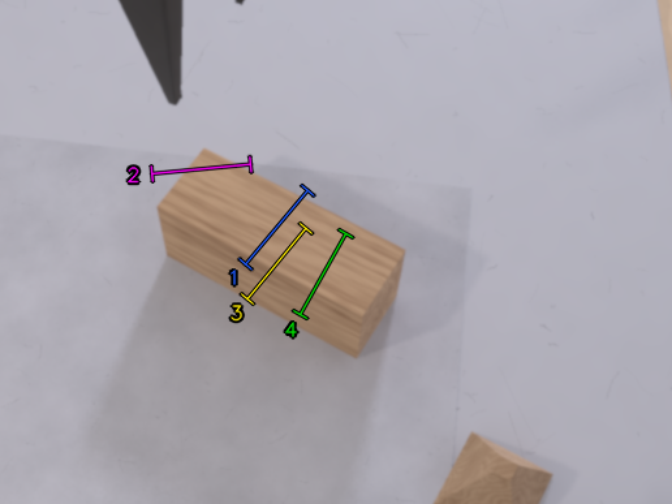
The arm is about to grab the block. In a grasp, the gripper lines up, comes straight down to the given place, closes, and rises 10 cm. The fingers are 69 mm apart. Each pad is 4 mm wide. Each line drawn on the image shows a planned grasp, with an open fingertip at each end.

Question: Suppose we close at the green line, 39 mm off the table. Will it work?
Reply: Yes
